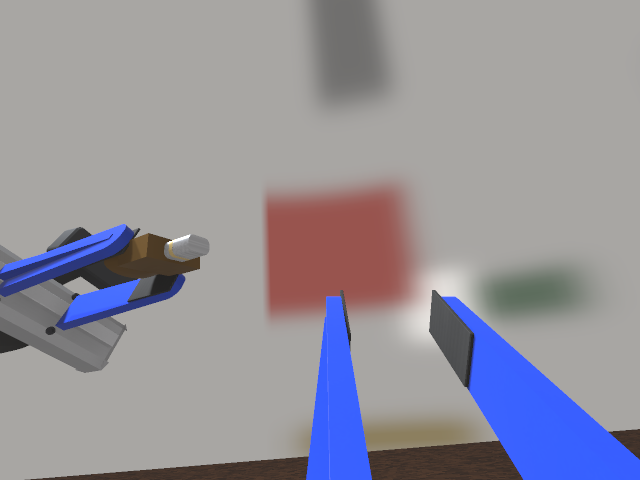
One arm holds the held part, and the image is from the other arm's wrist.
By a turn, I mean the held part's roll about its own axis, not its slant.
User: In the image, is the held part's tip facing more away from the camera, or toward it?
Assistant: Toward

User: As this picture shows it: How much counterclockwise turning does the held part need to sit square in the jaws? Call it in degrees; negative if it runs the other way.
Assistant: -27
